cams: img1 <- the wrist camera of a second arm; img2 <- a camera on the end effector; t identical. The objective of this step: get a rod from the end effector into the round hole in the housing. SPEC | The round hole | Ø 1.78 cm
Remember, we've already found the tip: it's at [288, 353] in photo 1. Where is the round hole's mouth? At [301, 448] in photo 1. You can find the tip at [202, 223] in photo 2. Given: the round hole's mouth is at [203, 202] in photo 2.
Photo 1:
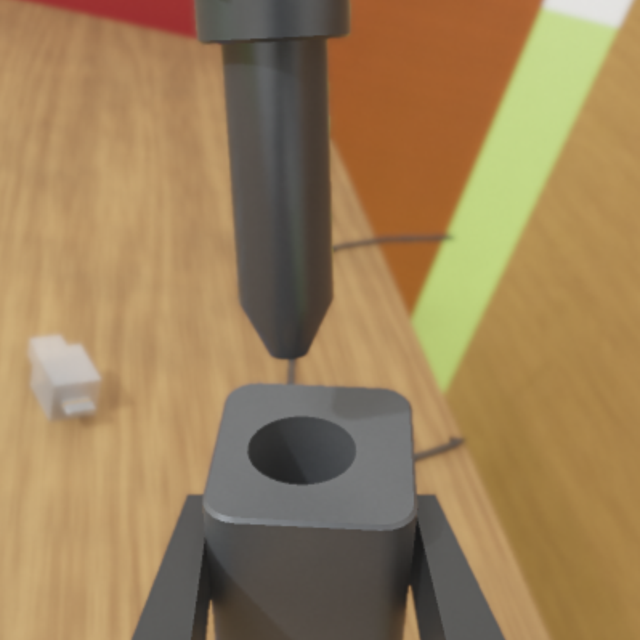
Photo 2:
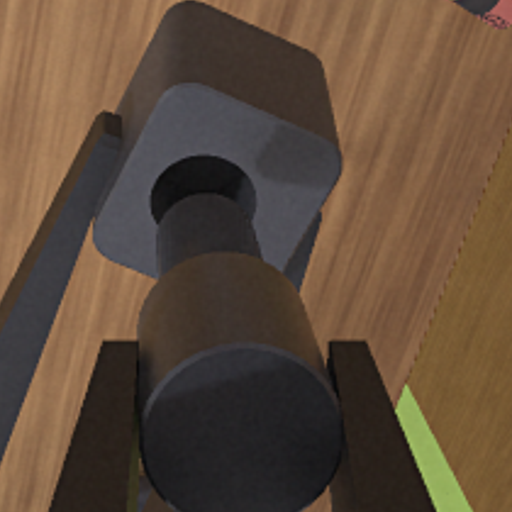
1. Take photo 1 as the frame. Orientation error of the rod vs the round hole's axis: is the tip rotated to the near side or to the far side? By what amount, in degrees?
13° to the near side

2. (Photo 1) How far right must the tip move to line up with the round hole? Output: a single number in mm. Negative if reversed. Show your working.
Tip at [288, 353], round hole at [301, 448]
Gap along the axis ≈ 15.6 mm
Pushed straight in, it lands at [289, 431]
Its miss has a component of 12.4 px left
Scale that way ≈ 6.07 px/mm
Offset = 12.4 / 6.07 = 2.0 mm
Answer: 2.0

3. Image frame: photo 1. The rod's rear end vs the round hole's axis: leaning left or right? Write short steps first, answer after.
Tip at [288, 353]
50 mm back along its center line: [272, 2]
If it were straight, that would be at [285, 12]
The difference has a component of 14.3 px left
At about 7.75 px/mm, that's 14.3 / 7.75 = 1.8 mm
Its rear end leans asin(1.8 / 50) = 2° that way, so its tip points right
Answer: Left

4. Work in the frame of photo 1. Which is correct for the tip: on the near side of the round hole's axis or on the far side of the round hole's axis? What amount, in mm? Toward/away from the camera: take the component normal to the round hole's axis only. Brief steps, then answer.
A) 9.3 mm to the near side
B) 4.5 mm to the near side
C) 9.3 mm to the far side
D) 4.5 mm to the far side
Photo 1: tip at [288, 353], round hole at [301, 448]
Photo 2: tip at [202, 223], round hole at [203, 202]
Let g be the gap along the axis, d the offset away from photo 1's camera, and s the offset to the right in photo 1
s ≈ -2.0 mm
In photo 1 it looks 15.0 mm out along the axis: 0.78 g + 0.63 d + 0.01 s = 15.0
In photo 2 it looks 3.3 mm out along the axis: 0.49 g - 0.81 d + 0.33 s = 3.3
Solving: g = 15.6 mm, d = 4.5 mm
Answer: D
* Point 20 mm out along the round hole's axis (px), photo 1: [301, 344]
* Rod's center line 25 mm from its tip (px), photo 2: [212, 277]
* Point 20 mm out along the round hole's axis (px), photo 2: [204, 266]
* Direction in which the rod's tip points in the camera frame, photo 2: [-0.05, -0.27, 0.96]
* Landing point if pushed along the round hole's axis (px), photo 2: [202, 176]

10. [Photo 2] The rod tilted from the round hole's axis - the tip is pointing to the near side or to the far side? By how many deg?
13° to the far side

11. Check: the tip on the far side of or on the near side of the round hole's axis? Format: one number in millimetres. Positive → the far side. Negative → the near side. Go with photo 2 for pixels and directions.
-5.0

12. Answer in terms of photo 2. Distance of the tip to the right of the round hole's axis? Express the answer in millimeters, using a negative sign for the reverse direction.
-0.2
